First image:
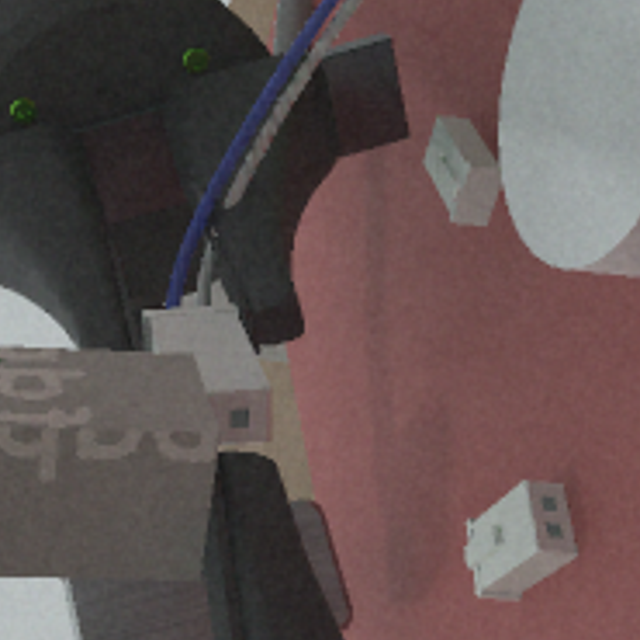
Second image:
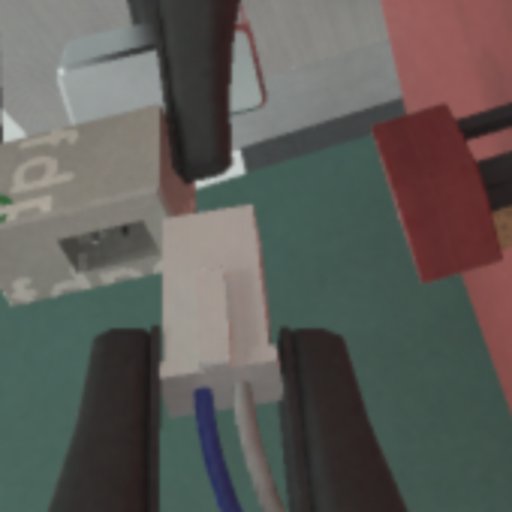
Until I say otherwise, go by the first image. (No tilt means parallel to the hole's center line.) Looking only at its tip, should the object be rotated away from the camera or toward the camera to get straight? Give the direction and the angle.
Away from the camera, 3°
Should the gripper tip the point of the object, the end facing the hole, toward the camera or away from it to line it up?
Away from it
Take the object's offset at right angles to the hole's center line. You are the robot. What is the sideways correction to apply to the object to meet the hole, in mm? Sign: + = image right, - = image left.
-13 mm
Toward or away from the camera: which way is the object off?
Away from the camera
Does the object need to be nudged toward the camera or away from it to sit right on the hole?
Toward it
